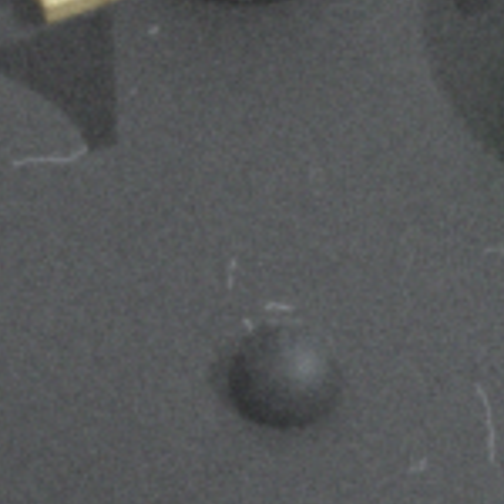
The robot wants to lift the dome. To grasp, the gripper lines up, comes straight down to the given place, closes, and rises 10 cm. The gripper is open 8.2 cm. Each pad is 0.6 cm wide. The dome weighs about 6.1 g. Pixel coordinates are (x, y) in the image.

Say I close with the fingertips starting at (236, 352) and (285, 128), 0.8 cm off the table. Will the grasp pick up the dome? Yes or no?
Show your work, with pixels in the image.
Way in: a finger hits the dome at (241, 354).
Answer: No
